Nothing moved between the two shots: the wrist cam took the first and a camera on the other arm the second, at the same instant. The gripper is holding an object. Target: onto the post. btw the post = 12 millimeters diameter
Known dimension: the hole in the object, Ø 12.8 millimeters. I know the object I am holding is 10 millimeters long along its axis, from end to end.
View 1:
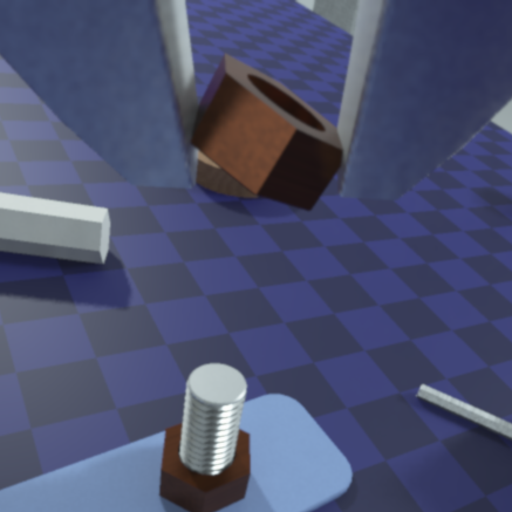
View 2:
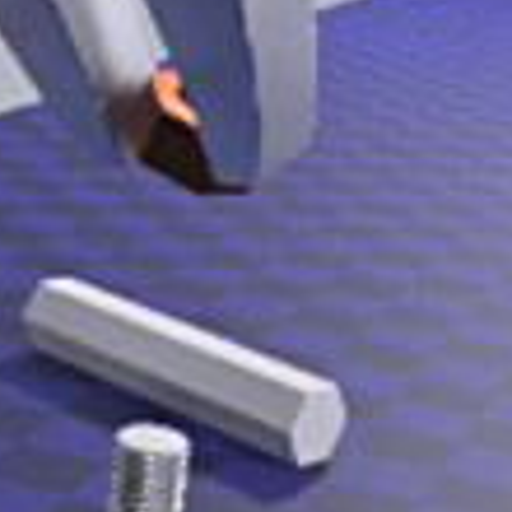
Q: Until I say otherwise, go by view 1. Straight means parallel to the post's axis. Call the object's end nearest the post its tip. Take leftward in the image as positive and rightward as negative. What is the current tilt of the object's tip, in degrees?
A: 21°
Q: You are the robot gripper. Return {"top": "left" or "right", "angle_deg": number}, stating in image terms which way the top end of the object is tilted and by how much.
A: {"top": "right", "angle_deg": 21}
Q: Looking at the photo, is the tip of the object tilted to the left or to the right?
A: To the left.
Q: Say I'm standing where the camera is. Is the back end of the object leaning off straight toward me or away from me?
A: Away
